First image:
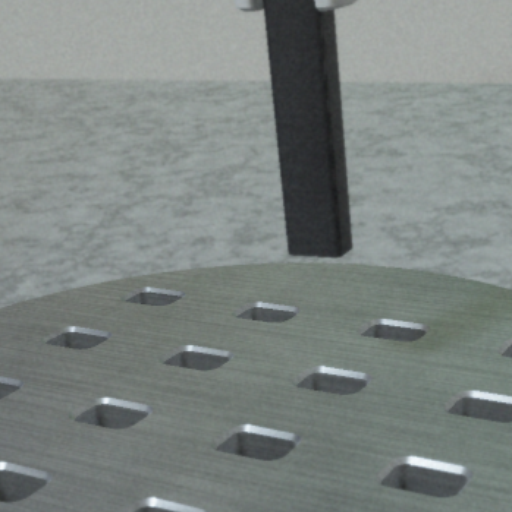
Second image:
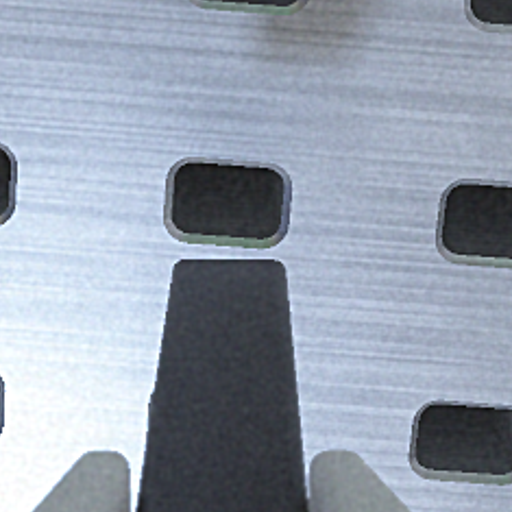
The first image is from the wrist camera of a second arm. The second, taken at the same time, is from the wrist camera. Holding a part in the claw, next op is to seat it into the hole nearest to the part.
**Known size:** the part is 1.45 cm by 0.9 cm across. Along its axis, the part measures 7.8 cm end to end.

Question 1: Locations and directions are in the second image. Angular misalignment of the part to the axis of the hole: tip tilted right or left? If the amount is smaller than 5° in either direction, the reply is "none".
none

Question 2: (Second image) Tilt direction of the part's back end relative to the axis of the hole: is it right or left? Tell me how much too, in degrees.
left, 1.3°

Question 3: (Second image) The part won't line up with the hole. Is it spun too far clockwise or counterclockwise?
It's spun 4.7° too far counterclockwise.

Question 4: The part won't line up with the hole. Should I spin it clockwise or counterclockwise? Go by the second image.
Spin it 4.7° clockwise.

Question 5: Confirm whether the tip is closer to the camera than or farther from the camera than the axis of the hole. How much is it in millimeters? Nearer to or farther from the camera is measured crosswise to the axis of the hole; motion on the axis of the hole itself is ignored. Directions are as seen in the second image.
farther, 1.2 mm
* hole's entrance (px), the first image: x=331, y=380
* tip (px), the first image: x=320, y=251
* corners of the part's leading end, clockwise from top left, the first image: x=285, y=255, x=301, y=244, x=355, y=247, x=340, y=258
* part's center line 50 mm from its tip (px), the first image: x=301, y=41
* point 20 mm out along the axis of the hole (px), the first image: x=327, y=307
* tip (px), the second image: x=229, y=291
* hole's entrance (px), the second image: x=227, y=203
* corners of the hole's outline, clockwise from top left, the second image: x=175, y=162, x=286, y=171, x=279, y=243, x=169, y=234
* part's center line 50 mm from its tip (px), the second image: x=223, y=489
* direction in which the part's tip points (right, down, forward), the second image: [0.02, -0.21, 0.98]
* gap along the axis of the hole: 35.0 mm
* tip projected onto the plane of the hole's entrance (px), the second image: x=226, y=210
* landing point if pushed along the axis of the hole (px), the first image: x=329, y=382
